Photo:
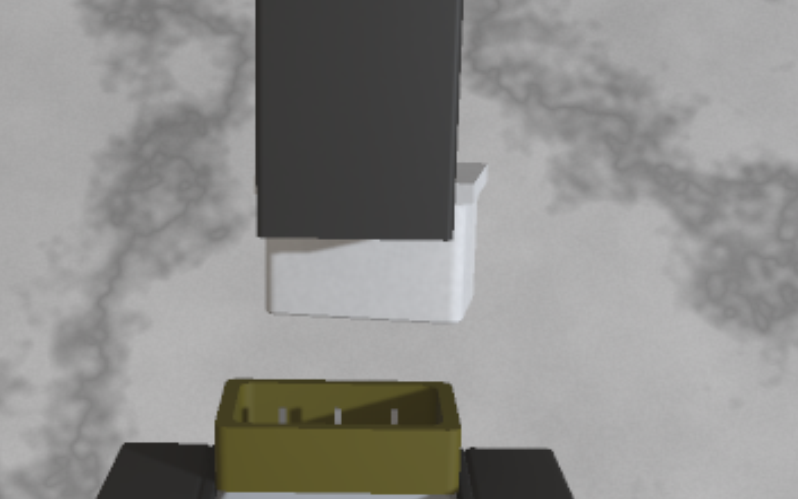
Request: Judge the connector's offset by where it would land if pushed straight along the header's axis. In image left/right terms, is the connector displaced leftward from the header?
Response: No
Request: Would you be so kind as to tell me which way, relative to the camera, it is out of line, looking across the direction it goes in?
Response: Away from the camera
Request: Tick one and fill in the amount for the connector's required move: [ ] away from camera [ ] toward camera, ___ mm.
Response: Toward camera, 9.9 mm
